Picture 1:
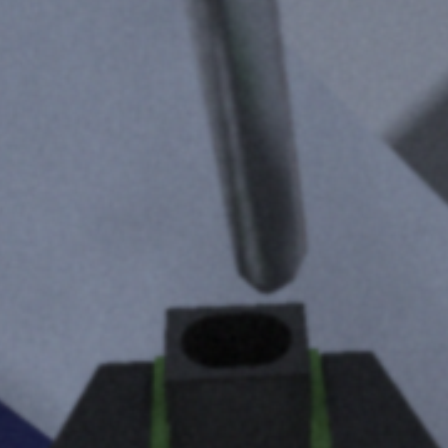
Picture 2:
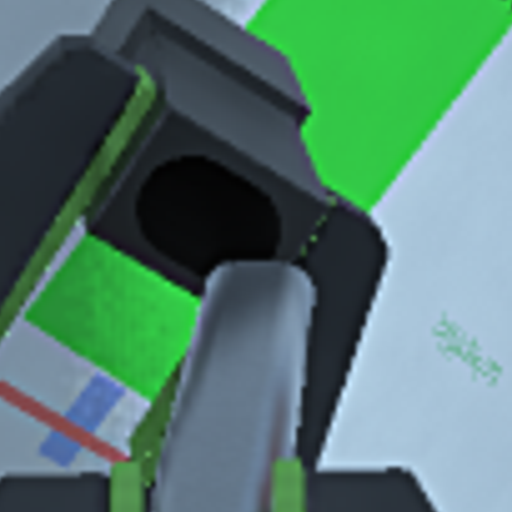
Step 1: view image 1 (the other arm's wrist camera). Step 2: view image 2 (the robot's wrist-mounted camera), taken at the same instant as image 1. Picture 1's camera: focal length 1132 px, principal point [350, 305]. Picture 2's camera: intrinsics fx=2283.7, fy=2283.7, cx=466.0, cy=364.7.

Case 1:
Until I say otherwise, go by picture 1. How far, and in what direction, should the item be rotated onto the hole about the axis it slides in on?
34 degrees clockwise
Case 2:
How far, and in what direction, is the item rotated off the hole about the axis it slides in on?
34 degrees counterclockwise
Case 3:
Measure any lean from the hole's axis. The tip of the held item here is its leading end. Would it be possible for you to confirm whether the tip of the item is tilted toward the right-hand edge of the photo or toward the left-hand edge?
It is tilted toward the right-hand edge.
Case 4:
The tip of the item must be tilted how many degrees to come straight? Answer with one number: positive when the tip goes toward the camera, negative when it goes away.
+6°
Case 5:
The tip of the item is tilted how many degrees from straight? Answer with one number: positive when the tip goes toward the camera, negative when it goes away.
-6°
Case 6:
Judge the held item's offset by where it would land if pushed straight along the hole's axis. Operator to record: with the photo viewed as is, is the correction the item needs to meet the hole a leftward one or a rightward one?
Leftward
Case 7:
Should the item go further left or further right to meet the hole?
left
